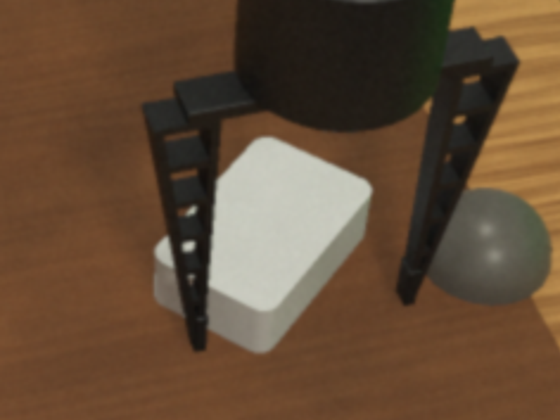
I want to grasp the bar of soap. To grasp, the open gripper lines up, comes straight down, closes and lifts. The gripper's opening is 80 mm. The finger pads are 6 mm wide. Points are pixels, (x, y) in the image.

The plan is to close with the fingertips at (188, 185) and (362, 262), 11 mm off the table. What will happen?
It's held firmly, and lifts cleanly.
